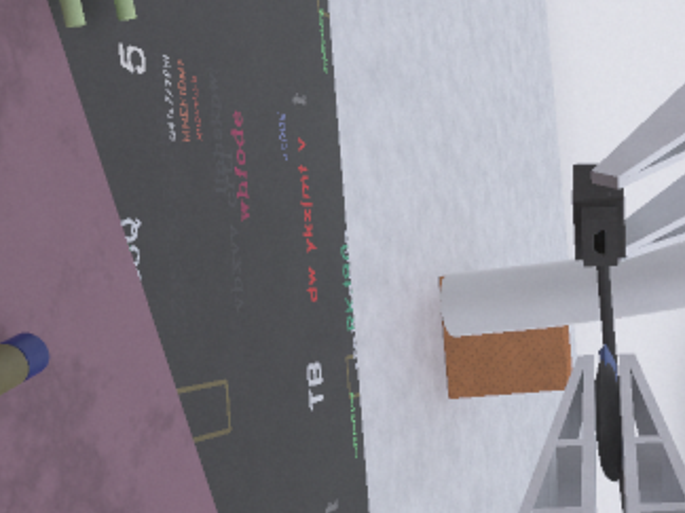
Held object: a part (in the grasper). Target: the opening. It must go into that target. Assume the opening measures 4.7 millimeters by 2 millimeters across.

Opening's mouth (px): [599, 243]
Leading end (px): [606, 355]
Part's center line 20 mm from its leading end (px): [608, 424]
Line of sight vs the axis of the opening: 24°
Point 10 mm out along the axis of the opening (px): [600, 267]
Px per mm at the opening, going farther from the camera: 5.2
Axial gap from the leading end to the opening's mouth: 26 mm
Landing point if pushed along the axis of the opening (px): [604, 283]
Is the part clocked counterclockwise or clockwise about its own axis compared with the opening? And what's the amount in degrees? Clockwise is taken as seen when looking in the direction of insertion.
23° counterclockwise
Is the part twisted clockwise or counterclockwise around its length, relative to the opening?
Counterclockwise
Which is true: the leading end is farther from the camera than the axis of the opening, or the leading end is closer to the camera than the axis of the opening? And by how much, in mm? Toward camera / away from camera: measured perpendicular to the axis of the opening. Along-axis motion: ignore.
8 mm farther
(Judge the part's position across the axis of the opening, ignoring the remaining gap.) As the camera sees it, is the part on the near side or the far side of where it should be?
the far side
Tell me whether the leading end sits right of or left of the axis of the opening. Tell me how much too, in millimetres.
1 mm right
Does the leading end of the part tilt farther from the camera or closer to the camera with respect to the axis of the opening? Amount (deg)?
0°
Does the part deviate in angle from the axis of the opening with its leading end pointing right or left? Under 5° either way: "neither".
neither
